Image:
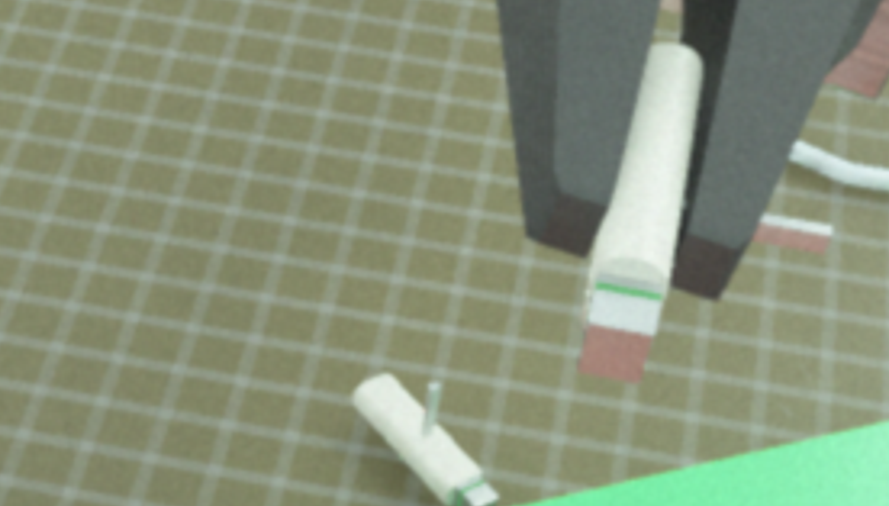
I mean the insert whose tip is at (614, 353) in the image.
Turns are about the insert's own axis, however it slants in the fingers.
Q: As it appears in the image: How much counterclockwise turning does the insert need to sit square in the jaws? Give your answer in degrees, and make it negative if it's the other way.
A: -9.3
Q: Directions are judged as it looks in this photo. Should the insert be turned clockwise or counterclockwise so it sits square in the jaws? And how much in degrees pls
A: 9.3 deg clockwise
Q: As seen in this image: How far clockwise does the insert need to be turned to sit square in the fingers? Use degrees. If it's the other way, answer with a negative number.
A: 9.3
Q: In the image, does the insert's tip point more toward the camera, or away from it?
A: toward
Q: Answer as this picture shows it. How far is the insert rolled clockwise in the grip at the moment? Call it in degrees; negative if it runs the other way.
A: -9.3
